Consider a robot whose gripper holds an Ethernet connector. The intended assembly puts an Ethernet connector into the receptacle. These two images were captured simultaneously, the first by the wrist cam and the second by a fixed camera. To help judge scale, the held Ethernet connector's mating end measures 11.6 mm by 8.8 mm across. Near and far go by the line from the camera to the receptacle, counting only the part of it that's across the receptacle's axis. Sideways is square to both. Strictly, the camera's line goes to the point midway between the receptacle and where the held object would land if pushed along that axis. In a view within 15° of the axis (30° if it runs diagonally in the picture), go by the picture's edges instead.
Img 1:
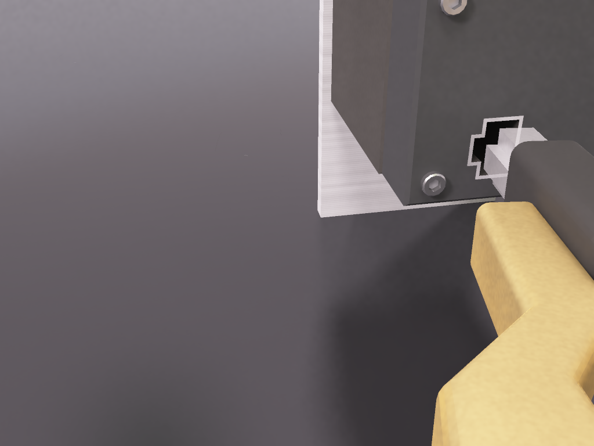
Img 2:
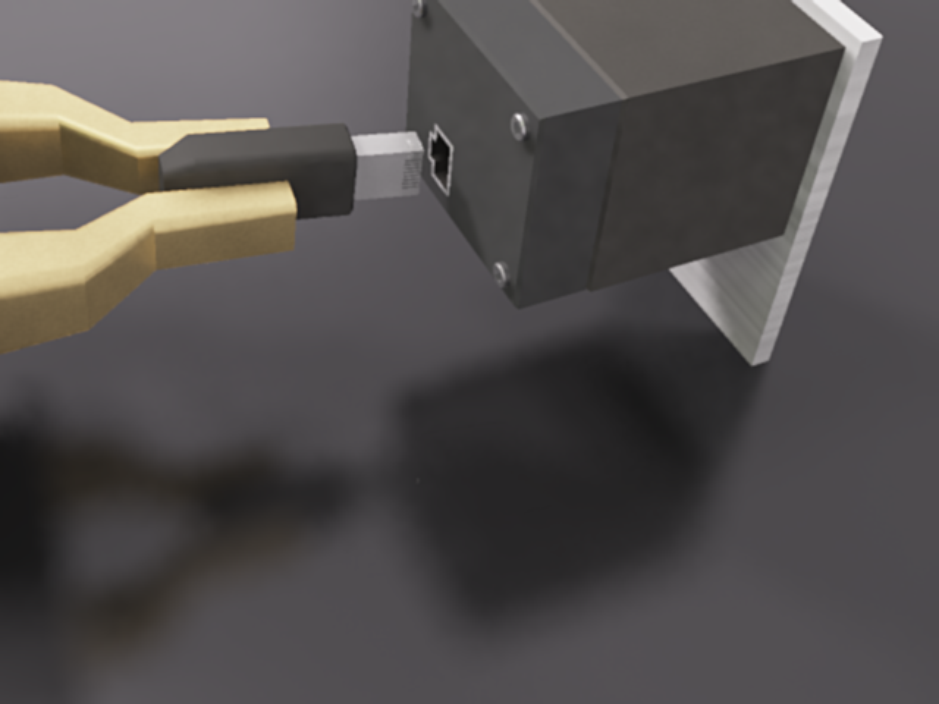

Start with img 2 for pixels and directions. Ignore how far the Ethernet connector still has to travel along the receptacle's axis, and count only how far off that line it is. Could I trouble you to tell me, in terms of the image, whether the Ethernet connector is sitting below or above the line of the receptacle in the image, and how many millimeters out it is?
Above, 1 mm
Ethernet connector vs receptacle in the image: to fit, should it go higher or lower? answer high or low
low
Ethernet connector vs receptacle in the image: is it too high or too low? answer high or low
high
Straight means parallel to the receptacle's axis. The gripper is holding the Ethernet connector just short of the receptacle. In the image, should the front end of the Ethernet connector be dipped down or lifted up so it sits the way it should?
up
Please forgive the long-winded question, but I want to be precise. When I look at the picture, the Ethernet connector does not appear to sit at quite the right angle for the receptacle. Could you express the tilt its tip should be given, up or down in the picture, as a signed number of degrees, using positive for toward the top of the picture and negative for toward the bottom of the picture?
+8°
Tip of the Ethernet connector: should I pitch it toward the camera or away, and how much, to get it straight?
Away, 4°
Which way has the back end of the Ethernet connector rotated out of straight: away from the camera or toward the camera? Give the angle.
Away from the camera, 4°
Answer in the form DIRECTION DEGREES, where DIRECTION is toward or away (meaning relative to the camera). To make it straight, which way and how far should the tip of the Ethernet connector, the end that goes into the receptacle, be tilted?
away 4
